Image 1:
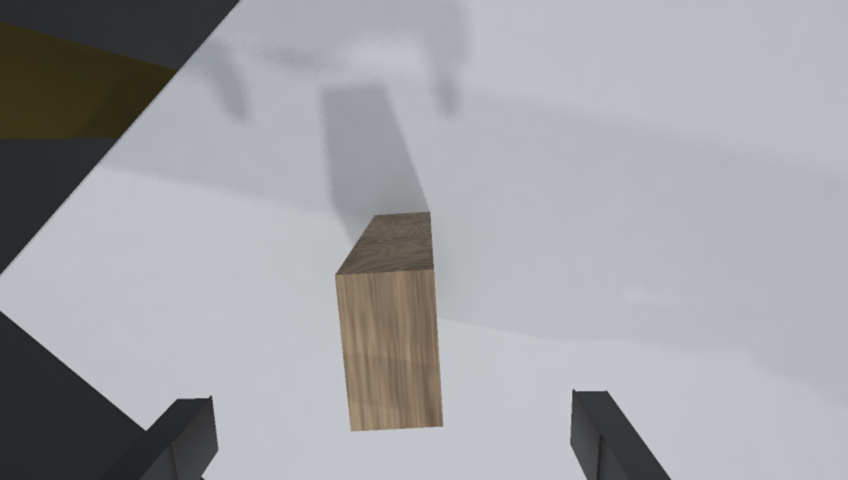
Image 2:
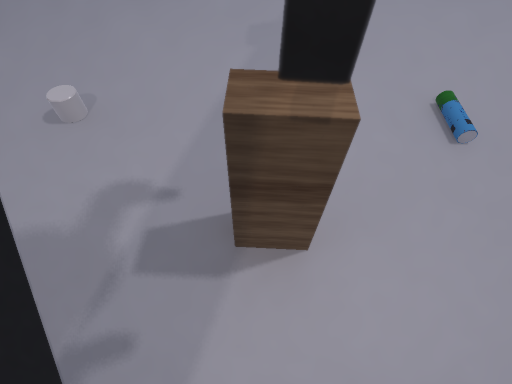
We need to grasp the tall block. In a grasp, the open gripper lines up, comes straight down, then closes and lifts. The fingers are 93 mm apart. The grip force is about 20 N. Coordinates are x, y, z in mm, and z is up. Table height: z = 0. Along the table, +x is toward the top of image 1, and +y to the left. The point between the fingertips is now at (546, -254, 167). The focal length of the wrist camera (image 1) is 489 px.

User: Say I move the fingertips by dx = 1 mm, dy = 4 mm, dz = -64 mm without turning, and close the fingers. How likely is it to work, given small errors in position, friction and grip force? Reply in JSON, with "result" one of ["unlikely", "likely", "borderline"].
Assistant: {"result": "likely"}

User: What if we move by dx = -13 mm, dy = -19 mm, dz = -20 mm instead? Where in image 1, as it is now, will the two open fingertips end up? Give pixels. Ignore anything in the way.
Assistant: (307, 424) and (609, 418)

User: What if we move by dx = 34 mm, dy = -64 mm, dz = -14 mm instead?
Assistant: (458, 283) and (797, 277)

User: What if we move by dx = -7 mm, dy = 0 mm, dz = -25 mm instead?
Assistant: (250, 399) and (546, 393)
